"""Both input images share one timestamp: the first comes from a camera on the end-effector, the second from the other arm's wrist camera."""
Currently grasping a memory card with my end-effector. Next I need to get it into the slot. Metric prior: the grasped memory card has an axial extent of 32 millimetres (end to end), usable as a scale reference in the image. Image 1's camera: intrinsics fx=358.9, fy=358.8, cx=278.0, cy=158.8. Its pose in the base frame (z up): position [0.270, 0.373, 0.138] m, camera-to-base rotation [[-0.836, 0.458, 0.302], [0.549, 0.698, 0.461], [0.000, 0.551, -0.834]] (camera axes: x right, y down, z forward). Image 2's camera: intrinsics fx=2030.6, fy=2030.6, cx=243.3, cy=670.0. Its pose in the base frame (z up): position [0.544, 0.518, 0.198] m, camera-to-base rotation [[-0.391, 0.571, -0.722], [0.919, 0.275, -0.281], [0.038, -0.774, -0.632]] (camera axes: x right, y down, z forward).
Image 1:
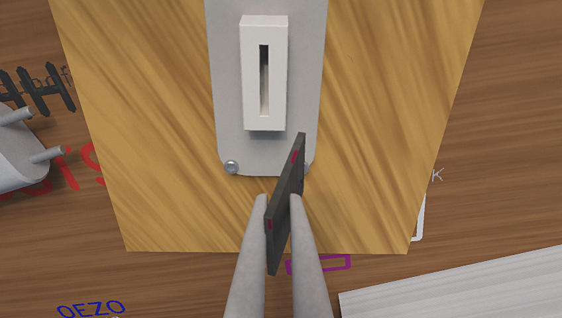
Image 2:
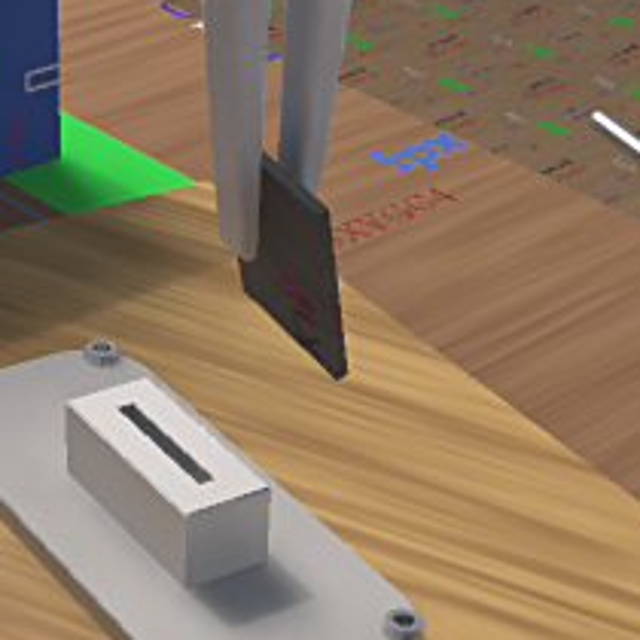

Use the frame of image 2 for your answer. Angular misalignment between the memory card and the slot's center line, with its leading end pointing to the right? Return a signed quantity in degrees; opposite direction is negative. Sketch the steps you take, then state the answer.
Leading end at [294, 332]
30 mm back along its center line: [272, 176]
If it were straight, that would be at [306, 140]
The difference has a component of 33.9 px to the left
At about 7.36 px/mm, that's 33.9 / 7.36 = 4.6 mm
Its back end leans asin(4.6 / 30) = 9° that way, so its leading end points to the right
Final answer: 9
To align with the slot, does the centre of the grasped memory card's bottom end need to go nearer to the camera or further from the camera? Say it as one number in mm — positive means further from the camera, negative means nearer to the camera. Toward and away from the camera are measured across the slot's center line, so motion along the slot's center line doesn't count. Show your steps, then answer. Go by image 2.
Image 2: leading end at [294, 332], slot at [165, 442]
Image 1: leading end at [301, 163], slot at [264, 82]
Let g be the gap along the axis, d the offset away from image 2's camera, and s the offset to the right in image 2
s ≈ 18.9 mm
In image 2 it looks 16.4 mm out along the axis: 0.84 g + 0.54 d - 0.02 s = 16.4
In image 1 it looks 22.7 mm out along the axis: 0.37 g - 0.82 d + 0.44 s = 22.7
Solving: g = 24.2 mm, d = -6.6 mm
Final answer: 6.6
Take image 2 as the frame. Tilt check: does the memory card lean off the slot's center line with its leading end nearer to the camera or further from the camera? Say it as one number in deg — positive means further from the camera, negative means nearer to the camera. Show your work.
If it were straight, the memory card would be seen about 60° from end-on
It's seen about 44° from end-on
Its back end leans 60 - 44 = 16° nearer to the camera, so its leading end points further from the camera
Final answer: 16
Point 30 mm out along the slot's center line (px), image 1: [260, 124]
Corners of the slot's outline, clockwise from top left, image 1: [259, 45], [268, 45], [268, 116], [260, 115]
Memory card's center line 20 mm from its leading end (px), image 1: [283, 212]
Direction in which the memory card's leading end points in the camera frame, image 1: [0.28, -0.64, 0.71]
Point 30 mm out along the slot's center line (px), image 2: [168, 270]
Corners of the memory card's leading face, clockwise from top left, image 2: [243, 291], [254, 284], [348, 375], [336, 382]
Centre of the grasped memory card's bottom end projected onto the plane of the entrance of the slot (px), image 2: [286, 471]
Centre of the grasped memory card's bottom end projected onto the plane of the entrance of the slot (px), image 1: [297, 125]
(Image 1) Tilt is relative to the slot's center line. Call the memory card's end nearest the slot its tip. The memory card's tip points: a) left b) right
b
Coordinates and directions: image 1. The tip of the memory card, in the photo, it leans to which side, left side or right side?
right
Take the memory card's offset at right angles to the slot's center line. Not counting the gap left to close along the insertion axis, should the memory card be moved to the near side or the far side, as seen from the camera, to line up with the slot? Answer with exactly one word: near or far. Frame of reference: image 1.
near
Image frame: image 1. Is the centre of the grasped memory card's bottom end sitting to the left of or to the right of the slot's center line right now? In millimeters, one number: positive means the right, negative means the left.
11.5
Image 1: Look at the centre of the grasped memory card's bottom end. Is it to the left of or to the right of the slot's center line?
Right
